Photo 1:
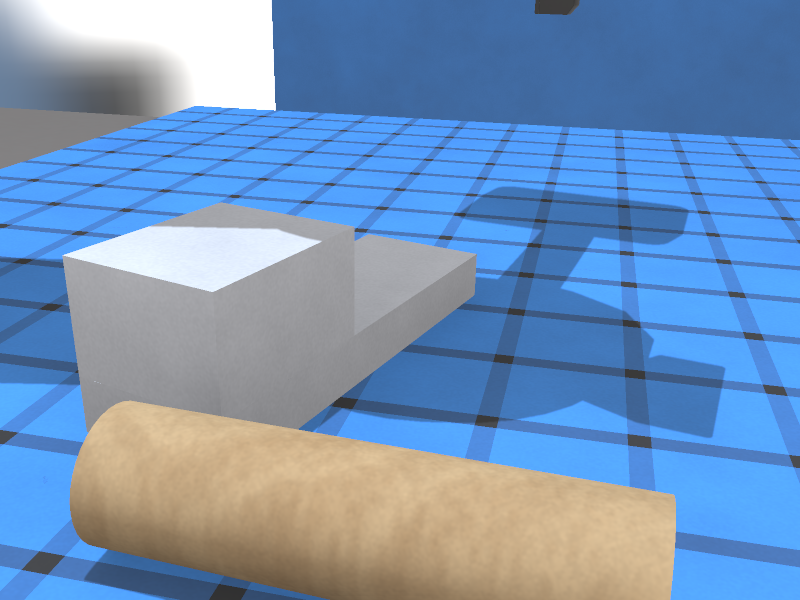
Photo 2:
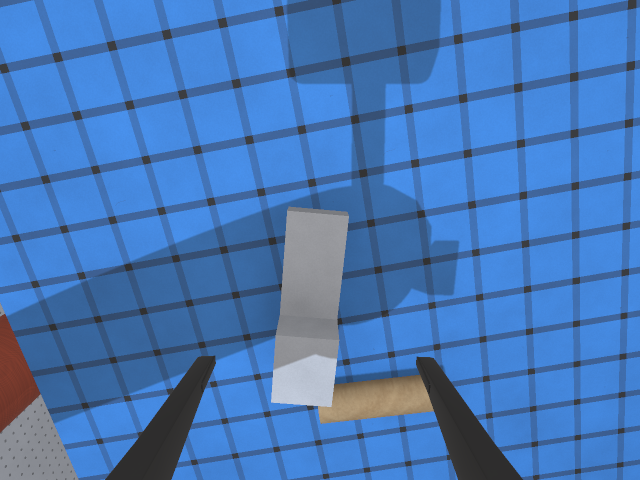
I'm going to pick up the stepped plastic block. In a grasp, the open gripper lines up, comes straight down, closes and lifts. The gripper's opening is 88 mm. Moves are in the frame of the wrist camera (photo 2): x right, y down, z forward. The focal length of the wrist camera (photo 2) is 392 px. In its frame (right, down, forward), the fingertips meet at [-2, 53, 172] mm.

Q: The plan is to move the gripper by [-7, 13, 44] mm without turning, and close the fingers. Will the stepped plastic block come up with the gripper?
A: No.
